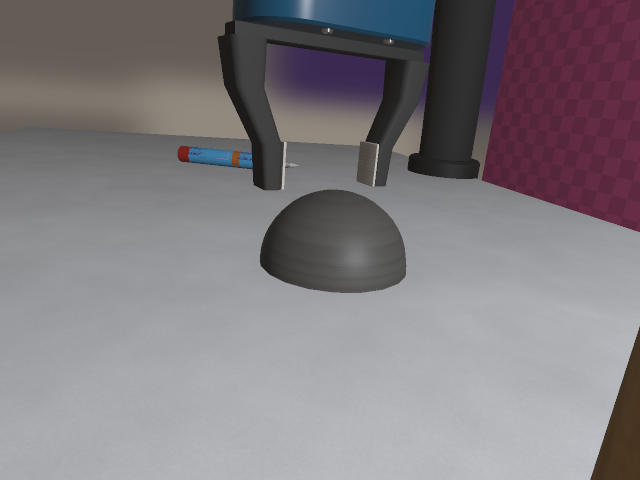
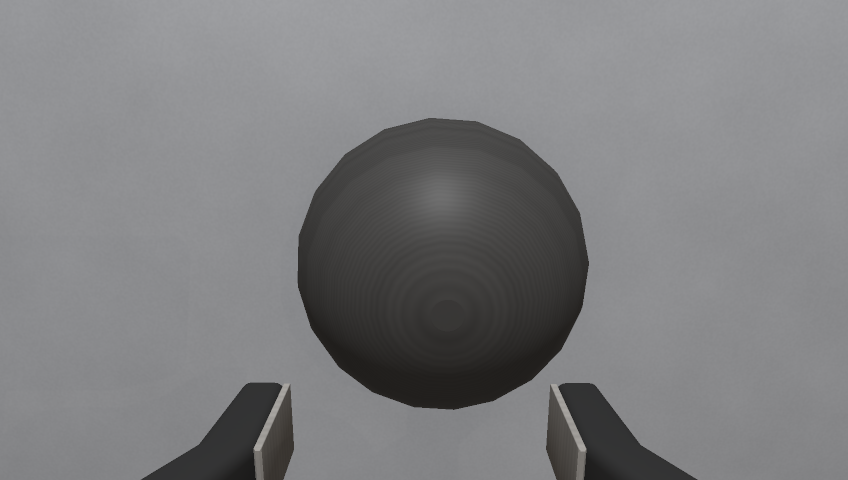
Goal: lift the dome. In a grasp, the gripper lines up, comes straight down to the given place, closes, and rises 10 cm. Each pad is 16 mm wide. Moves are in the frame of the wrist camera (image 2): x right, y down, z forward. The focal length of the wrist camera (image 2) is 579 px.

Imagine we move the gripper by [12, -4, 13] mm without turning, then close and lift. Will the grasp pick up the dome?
No

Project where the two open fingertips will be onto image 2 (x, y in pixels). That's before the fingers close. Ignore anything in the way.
[354, 383] and [585, 383]
